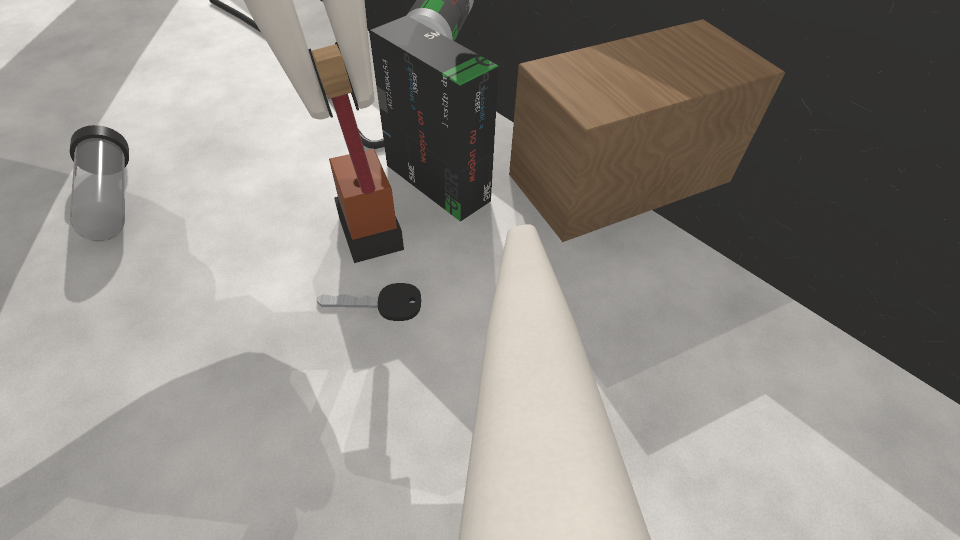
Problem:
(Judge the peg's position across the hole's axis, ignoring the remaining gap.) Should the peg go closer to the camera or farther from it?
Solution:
Farther
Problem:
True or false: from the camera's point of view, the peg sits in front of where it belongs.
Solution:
True
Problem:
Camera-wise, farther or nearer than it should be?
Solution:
Nearer
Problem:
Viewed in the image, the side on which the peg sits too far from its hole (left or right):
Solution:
Right
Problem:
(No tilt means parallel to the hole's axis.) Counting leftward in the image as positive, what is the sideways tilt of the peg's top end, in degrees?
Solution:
6°
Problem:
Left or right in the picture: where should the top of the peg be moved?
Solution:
Right
